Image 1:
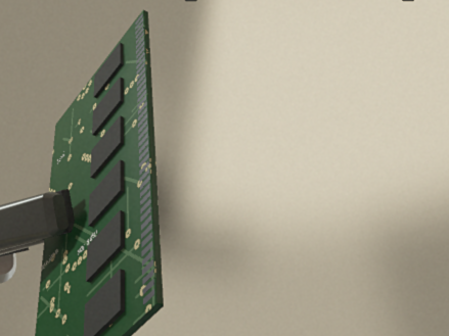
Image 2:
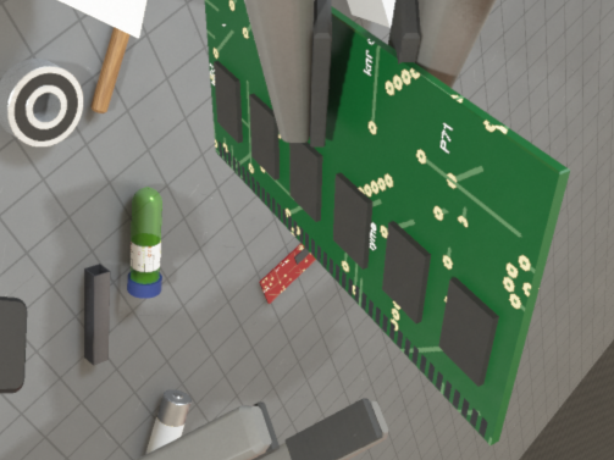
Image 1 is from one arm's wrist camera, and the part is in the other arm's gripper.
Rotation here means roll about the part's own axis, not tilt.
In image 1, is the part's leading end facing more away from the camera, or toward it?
toward
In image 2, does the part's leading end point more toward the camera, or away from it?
away
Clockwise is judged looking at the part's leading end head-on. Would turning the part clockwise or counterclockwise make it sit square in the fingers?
counterclockwise
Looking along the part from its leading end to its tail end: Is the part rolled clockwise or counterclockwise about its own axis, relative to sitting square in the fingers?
clockwise
